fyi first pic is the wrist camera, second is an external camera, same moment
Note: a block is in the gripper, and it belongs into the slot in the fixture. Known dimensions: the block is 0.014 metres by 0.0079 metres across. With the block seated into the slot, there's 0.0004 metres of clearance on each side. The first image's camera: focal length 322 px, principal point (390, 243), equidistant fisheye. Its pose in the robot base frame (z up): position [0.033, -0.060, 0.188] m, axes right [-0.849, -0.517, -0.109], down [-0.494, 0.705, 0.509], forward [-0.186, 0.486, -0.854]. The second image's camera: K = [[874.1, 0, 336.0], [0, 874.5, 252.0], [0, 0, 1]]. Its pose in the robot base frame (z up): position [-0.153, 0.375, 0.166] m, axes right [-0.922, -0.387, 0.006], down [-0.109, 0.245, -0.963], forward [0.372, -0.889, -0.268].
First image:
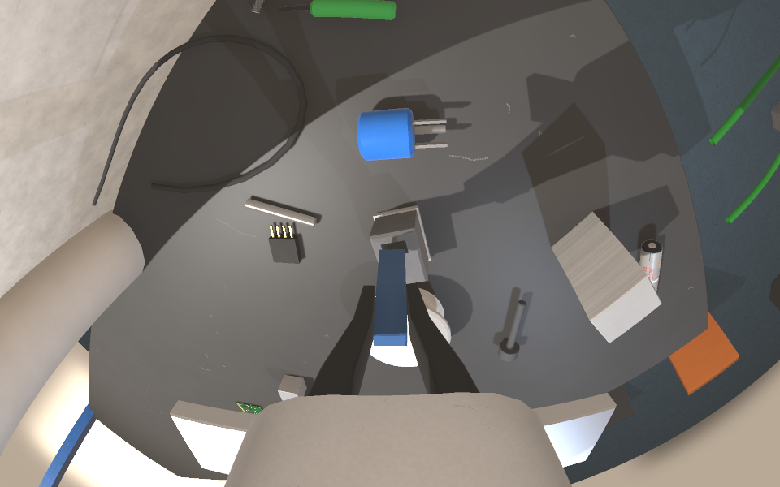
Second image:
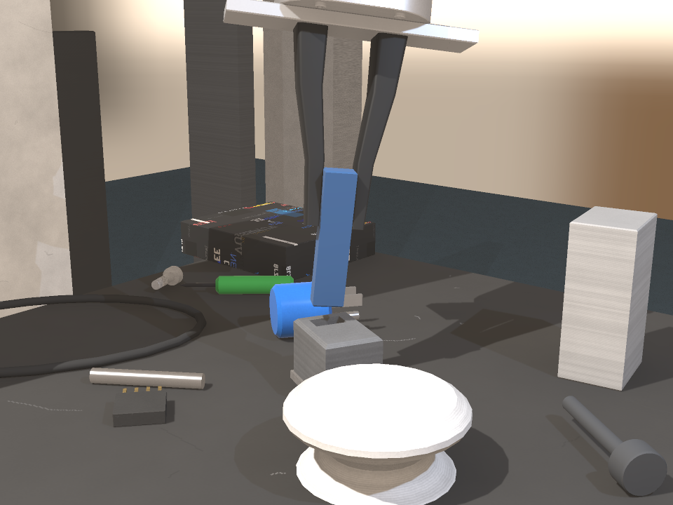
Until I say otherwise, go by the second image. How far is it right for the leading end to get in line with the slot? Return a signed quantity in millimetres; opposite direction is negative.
0.6
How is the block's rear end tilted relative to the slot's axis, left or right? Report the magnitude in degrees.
Right, 5°
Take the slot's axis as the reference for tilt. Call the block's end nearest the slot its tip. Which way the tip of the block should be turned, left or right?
It should be turned to the right.
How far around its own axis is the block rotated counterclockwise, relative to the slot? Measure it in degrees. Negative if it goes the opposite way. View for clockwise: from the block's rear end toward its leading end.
-14
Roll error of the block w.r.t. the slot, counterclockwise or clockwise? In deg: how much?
Clockwise, 14°
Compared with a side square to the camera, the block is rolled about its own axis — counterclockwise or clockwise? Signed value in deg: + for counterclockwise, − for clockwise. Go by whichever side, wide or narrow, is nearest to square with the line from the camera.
11
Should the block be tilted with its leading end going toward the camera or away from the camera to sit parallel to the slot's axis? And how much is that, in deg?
Toward, 1°
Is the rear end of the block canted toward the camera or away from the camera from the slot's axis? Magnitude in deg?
Toward, 1°
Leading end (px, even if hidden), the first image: (392, 254)
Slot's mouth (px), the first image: (394, 248)
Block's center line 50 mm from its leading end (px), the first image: (390, 319)
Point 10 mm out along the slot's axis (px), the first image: (392, 258)
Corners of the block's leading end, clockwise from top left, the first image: (380, 249), (403, 249), (403, 259), (381, 259)
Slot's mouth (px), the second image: (327, 321)
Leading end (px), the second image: (326, 304)
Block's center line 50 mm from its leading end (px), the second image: (337, 197)
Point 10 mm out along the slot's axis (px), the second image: (328, 300)
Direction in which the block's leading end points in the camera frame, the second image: [-0.10, 0.95, 0.29]
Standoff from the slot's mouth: 7.8 mm
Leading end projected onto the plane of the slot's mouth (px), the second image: (326, 320)
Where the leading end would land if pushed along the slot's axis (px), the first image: (393, 247)
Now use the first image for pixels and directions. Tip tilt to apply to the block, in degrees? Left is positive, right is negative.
-5°
